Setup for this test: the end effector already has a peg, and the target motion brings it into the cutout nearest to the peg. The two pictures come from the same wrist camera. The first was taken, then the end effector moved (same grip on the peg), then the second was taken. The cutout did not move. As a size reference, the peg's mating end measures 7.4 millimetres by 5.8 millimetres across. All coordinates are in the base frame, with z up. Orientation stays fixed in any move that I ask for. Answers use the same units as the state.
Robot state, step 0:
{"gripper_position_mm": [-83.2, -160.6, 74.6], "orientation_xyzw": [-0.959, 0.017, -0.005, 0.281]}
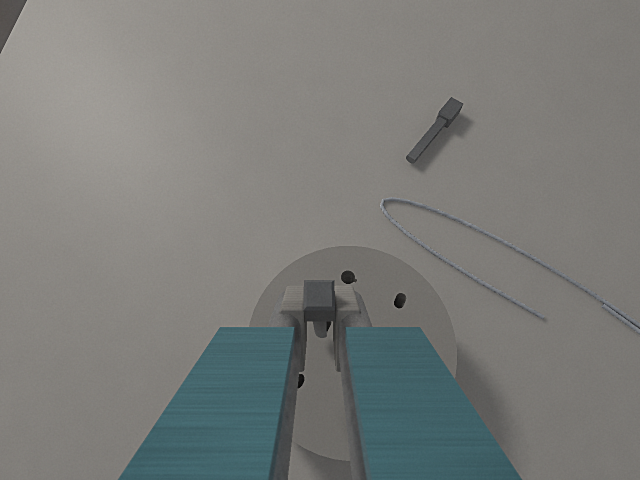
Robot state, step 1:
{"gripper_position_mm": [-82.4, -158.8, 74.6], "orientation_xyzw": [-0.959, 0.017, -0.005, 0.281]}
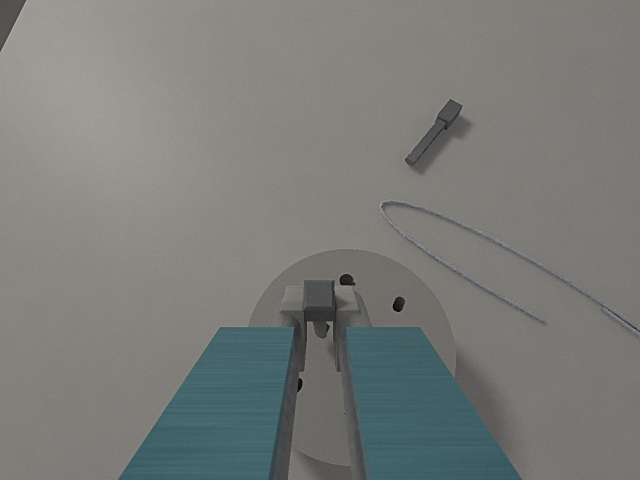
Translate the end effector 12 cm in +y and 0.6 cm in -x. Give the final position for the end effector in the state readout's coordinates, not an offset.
[-88.4, -38.8, 74.6]
